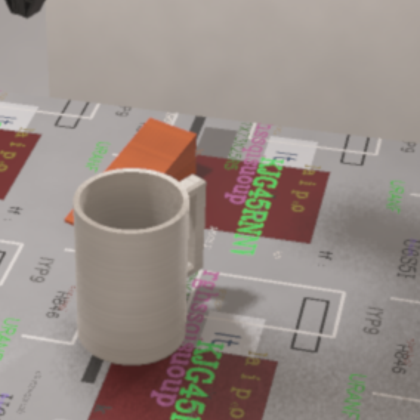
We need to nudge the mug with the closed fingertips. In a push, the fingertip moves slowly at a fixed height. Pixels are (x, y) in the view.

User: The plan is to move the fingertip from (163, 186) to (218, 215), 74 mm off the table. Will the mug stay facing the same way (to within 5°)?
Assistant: No
